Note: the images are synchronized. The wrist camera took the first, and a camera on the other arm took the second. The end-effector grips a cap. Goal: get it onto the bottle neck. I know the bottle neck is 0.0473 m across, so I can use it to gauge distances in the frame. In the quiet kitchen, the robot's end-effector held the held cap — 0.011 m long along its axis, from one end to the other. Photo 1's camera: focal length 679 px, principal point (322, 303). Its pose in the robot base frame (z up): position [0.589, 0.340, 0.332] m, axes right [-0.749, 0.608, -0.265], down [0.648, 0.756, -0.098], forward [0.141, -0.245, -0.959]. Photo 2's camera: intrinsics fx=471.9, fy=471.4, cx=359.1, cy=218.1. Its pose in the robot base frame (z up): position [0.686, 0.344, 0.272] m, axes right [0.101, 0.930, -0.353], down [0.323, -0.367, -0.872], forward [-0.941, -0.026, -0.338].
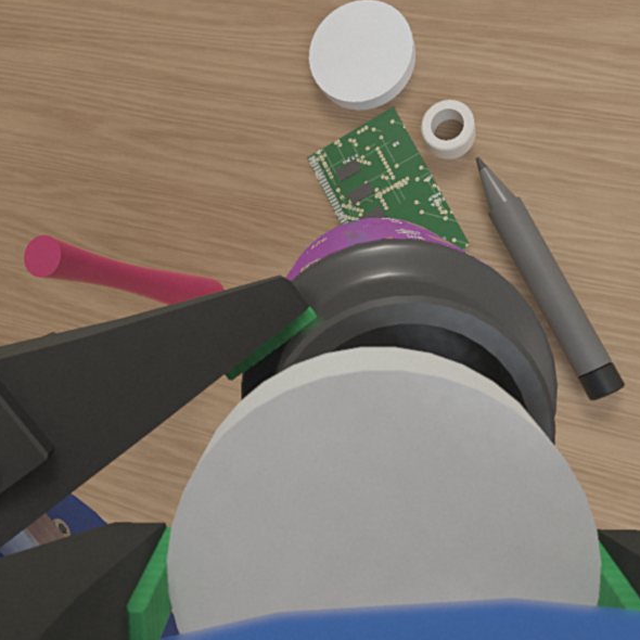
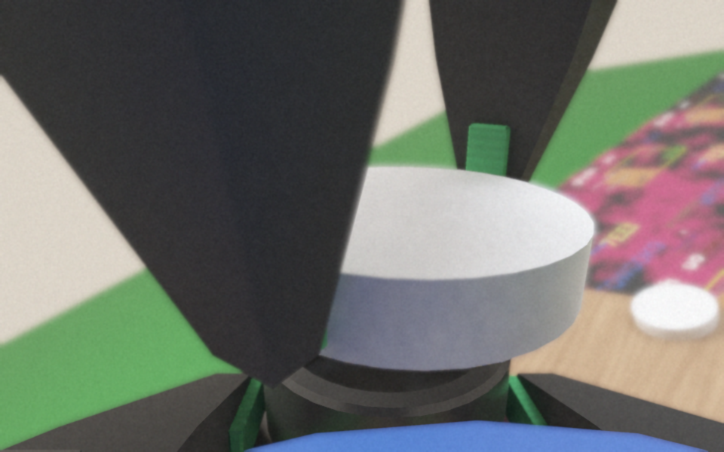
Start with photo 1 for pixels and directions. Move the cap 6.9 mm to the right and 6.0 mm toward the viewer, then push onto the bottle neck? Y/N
Yes. It's already straight, so go ahead.
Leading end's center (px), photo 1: (377, 532)
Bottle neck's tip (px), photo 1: (408, 441)
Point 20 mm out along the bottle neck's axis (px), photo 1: (423, 498)
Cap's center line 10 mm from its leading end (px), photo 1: (381, 572)
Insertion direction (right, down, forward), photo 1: [0.03, -0.18, 0.98]
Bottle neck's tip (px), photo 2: (384, 325)
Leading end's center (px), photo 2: (404, 269)
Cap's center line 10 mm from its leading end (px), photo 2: (406, 212)
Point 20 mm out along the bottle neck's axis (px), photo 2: (386, 227)
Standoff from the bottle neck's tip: 15.8 mm
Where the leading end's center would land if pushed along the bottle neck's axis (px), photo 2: (401, 352)
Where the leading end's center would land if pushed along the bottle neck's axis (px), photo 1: (372, 482)
